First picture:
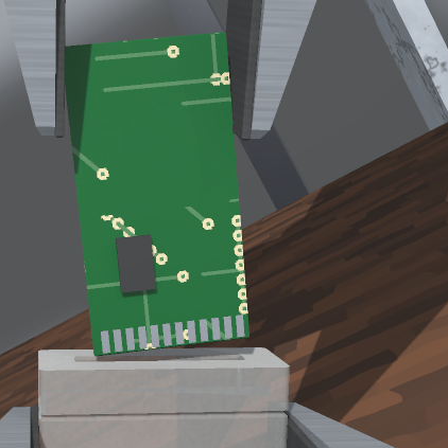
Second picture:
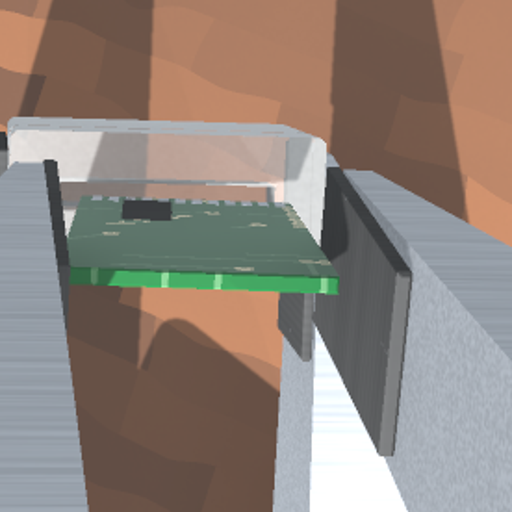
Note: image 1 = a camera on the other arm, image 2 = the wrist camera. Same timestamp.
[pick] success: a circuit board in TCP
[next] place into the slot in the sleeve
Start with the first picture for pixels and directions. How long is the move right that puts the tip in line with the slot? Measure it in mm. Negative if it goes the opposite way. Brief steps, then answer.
Tip at [171, 346], slot at [159, 358]
Gap along the axis ≈ 2.1 mm
Pushed straight in, it lands at [171, 359]
Its miss has a component of 12.0 px right
Scale that way ≈ 6.15 px/mm
Offset = 12.0 / 6.15 = 2.0 mm
=> -2.0
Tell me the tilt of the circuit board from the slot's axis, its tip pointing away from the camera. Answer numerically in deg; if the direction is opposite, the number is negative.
2
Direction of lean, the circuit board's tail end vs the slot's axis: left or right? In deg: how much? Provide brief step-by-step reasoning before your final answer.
Tip at [171, 346]
30 mm back along its center line: [154, 160]
If it were straight, that would be at [175, 159]
The difference has a component of 20.5 px left
At about 6.37 px/mm, that's 20.5 / 6.37 = 3.2 mm
Its tail end leans asin(3.2 / 30) = 6° that way, so its tip points right
=> left, 6°
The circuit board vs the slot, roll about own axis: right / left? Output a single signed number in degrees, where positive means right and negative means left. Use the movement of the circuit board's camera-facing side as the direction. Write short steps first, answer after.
Across its tip, its midline runs from [94, 355] to [248, 337]
Matched to the slot, that would run from [94, 355] to [248, 337]
So it's rolled about 0°
=> 0
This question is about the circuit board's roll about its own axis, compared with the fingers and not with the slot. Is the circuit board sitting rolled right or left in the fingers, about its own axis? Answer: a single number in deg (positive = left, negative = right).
0
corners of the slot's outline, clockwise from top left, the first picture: [76, 357], [238, 355], [242, 359], [77, 361]
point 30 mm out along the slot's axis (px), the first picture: [162, 173]
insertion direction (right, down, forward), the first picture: [-0.01, 0.99, 0.13]
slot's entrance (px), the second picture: [168, 196]
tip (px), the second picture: [185, 205]
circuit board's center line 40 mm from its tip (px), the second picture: [195, 263]
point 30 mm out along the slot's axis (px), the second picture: [204, 232]
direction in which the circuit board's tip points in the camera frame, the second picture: [-0.01, -0.01, 1.00]
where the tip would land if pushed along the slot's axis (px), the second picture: [183, 203]
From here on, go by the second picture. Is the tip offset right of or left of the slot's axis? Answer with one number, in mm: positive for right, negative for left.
1.8
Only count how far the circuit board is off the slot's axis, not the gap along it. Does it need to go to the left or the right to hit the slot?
left
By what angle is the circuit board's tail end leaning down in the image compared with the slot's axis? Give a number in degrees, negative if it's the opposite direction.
1
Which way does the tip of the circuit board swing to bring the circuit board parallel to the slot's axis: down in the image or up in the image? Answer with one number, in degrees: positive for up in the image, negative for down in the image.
-1
